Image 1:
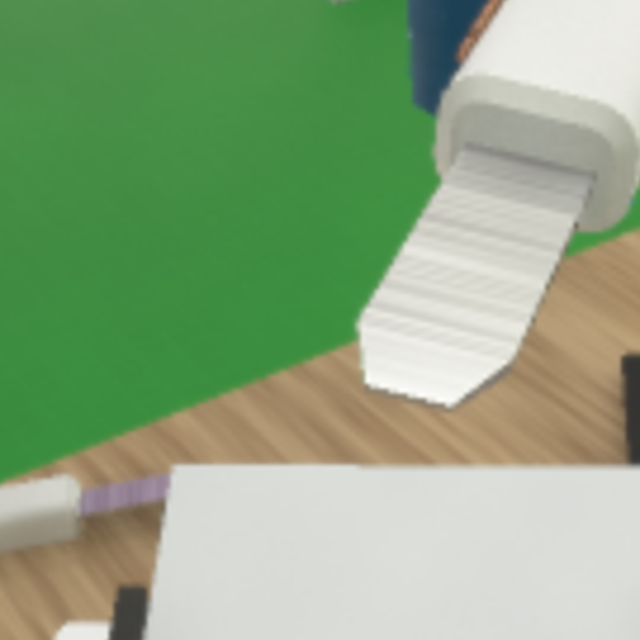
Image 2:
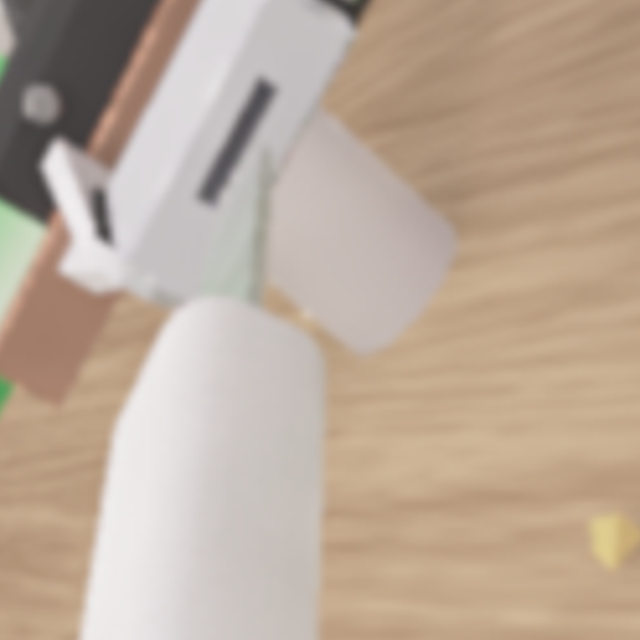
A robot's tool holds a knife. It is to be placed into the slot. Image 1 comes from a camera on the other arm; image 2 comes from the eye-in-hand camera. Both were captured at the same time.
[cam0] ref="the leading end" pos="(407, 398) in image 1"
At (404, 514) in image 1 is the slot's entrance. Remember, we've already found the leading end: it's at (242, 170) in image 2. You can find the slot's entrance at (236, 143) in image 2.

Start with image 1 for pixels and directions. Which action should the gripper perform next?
Swing the knife's back end 16.6° left, pivoting on its leading end. Roll it 4.9° clockwise, as seen from its back end. Shift the knife 0.5 mm away from the camera. Then slide it straight in.
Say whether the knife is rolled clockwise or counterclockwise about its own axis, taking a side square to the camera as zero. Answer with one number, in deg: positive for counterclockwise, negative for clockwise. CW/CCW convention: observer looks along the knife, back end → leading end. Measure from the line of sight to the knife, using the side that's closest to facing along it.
-17.8
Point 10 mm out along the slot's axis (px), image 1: (404, 436)
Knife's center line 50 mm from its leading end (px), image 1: (545, 136)
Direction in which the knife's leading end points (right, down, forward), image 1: [-0.19, 0.64, -0.75]
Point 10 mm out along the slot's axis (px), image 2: (244, 162)
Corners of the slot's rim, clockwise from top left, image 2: (259, 75), (279, 88), (214, 209), (193, 197)
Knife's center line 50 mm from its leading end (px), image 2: (216, 437)
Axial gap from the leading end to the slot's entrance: 14.5 mm
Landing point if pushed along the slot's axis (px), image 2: (231, 143)
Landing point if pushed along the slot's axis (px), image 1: (407, 509)
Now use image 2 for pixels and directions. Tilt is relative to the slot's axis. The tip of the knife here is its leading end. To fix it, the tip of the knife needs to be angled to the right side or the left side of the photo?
It needs to be angled to the left side.
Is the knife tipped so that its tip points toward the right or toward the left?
Its tip points toward the right.
